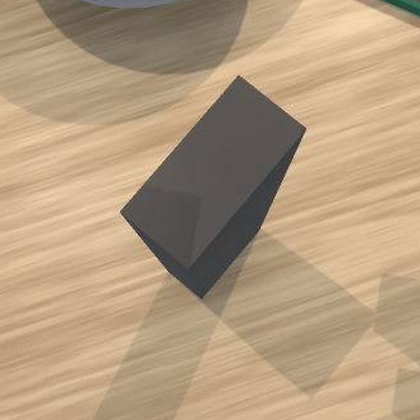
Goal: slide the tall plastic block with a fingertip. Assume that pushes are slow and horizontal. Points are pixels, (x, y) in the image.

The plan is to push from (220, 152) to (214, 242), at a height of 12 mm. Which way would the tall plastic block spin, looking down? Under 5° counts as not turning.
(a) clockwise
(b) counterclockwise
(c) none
a
